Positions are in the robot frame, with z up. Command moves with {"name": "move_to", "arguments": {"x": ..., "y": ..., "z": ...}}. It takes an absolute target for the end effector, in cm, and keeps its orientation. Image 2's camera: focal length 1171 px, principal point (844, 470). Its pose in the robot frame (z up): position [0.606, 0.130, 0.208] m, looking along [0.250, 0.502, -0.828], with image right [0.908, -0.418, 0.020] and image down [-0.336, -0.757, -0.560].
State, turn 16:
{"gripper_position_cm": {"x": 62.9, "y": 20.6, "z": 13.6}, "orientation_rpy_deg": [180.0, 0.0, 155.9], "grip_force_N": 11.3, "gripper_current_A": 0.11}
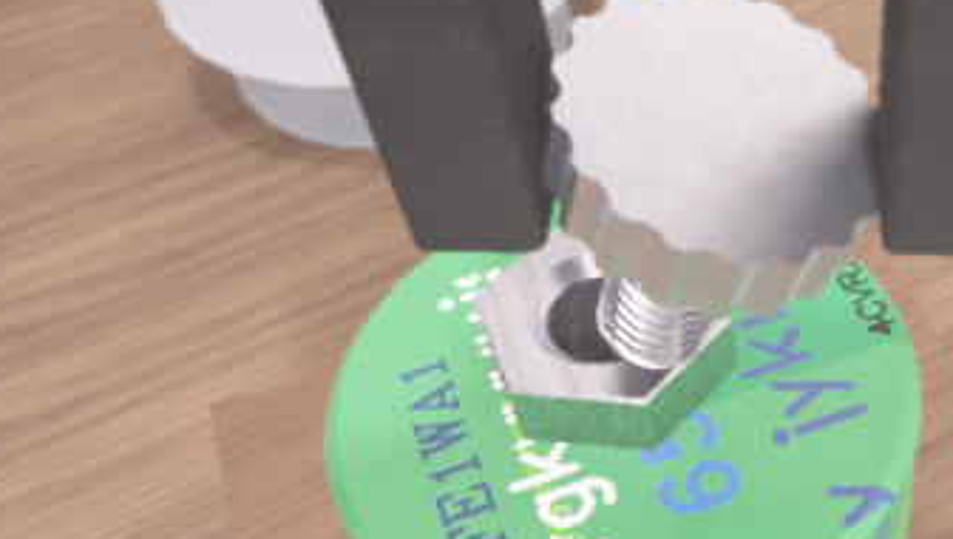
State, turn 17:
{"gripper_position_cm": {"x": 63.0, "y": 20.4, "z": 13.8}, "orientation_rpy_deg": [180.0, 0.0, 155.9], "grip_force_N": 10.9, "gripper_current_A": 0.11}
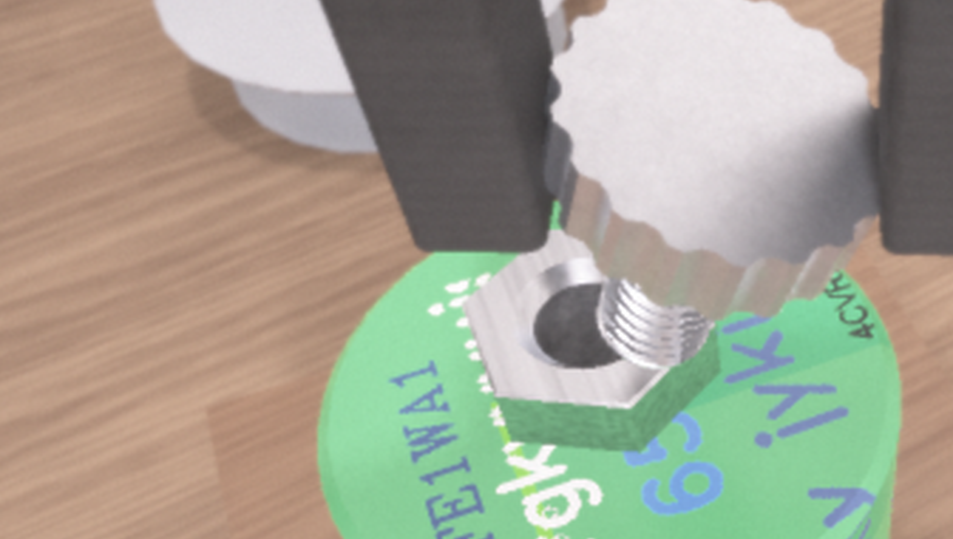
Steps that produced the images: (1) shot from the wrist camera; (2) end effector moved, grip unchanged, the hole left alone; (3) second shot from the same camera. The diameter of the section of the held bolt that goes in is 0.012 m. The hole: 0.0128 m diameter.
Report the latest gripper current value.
0.11 A
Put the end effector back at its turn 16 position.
{"name": "move_to", "arguments": {"x": 62.9, "y": 20.6, "z": 13.6}}
